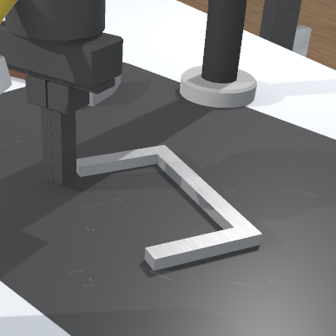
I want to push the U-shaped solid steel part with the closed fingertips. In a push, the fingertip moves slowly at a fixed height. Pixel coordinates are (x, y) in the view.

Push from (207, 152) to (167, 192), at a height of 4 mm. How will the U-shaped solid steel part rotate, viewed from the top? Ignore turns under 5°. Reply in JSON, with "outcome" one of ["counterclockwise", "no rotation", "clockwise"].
{"outcome": "counterclockwise"}
